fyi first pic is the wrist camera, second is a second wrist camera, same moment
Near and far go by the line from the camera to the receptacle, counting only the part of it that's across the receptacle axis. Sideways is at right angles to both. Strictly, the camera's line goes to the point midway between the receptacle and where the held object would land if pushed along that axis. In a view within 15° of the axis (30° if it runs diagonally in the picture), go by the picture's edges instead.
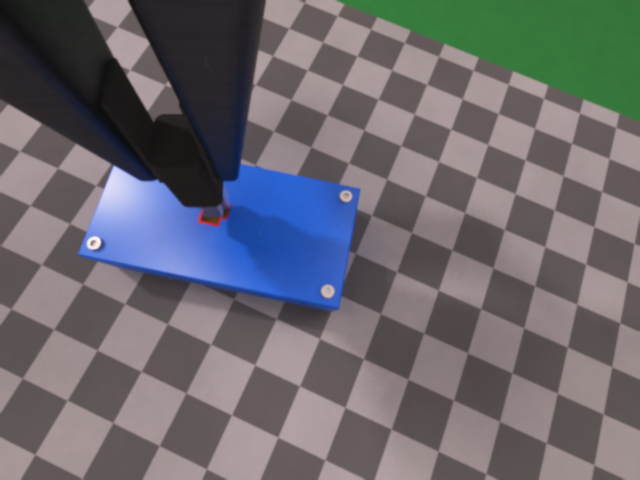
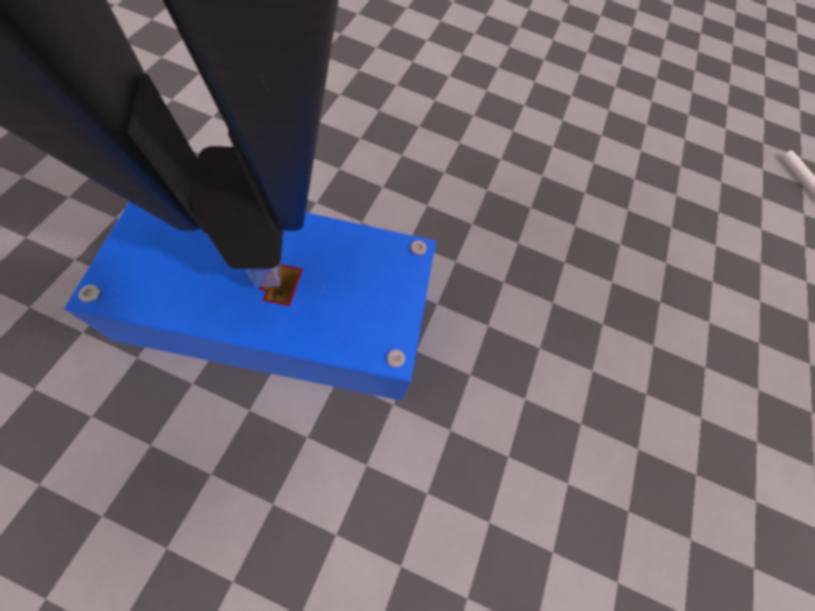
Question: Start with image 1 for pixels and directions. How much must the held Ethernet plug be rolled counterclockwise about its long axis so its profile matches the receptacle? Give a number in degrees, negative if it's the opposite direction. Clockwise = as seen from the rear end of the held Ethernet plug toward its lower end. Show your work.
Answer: Across its lower end, its midline runs from (202, 202) to (226, 202)
Matched to the receptacle, that would run from (202, 200) to (226, 205)
So it's rolled about 14° counterclockwise
Answer: -14

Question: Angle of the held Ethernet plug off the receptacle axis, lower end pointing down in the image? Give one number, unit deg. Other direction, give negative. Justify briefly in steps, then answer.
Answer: Lower end at (214, 202)
30 mm back along its center line: (188, 159)
If it were straight, that would be at (186, 163)
The difference has a component of 4.5 px up in the image
At about 3.27 px/mm, that's 4.5 / 3.27 = 1.4 mm
Its rear end leans asin(1.4 / 30) = 3° that way, so its lower end points down in the image
Answer: 3

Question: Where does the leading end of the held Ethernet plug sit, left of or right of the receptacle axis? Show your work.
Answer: Lower end at (214, 202), receptacle at (213, 208)
Gap along the axis ≈ 8.4 mm
Pushed straight in, it lands at (220, 210)
Its miss has a component of 7.0 px right
Scale that way ≈ 2.58 px/mm
Offset = 7.0 / 2.58 = 2.7 mm
Answer: Right
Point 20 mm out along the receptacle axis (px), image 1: (197, 188)
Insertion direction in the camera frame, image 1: [-0.05, 0.25, 0.97]
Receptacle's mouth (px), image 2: (283, 284)
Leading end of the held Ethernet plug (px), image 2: (269, 268)
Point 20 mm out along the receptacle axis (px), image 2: (270, 248)
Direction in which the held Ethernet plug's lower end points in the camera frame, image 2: [-0.10, 0.38, 0.92]
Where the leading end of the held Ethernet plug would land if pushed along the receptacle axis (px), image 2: (274, 282)
